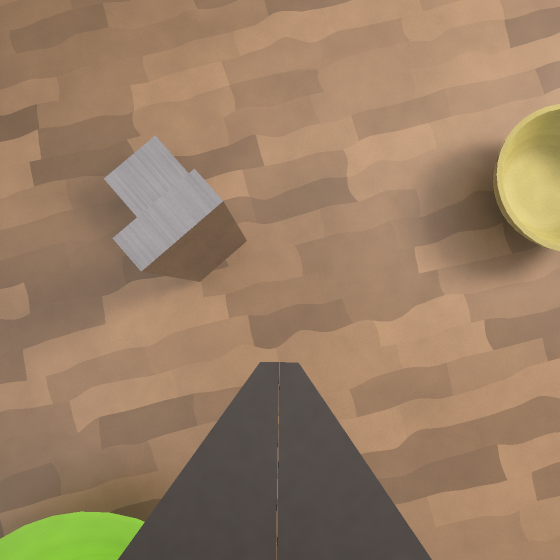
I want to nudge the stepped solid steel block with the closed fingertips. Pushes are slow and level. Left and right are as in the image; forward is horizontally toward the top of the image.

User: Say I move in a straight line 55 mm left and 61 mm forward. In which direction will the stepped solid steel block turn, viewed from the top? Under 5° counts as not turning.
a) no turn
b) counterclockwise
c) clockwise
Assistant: c

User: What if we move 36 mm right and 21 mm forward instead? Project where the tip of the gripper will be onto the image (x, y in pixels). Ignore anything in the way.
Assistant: (374, 316)

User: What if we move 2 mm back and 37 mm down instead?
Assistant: (279, 356)
